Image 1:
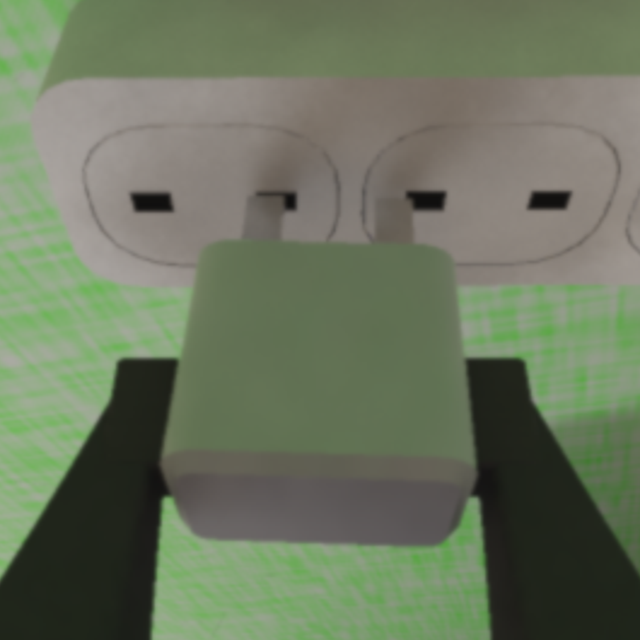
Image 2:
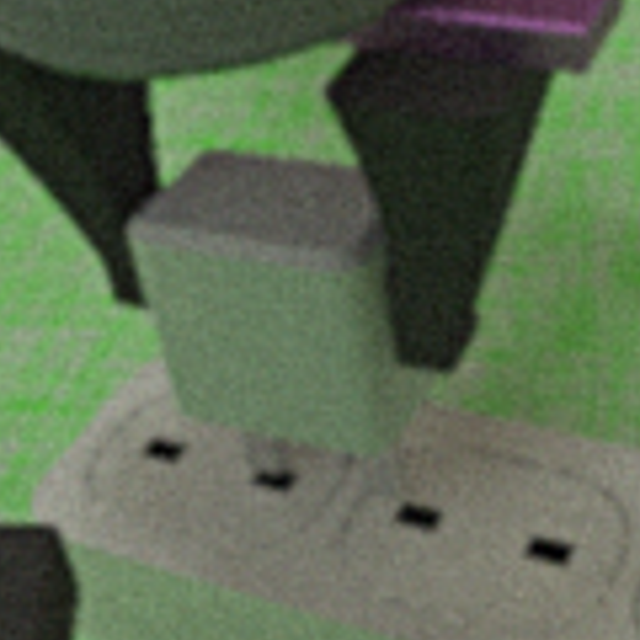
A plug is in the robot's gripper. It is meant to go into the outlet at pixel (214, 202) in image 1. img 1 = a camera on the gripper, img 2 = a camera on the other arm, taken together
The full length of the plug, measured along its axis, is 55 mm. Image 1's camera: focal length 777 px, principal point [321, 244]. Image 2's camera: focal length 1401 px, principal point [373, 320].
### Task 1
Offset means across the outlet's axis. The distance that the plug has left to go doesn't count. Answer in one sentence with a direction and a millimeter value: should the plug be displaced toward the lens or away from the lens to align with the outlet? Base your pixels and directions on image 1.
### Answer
It should be displaced 3.1 mm away from the lens.

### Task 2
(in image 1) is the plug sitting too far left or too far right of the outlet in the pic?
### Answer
too far right

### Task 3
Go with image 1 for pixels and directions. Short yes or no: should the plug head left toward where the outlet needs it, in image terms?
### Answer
Yes

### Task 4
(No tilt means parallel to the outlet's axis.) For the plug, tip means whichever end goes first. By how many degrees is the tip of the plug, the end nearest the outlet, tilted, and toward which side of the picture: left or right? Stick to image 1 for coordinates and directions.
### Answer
2° to the right
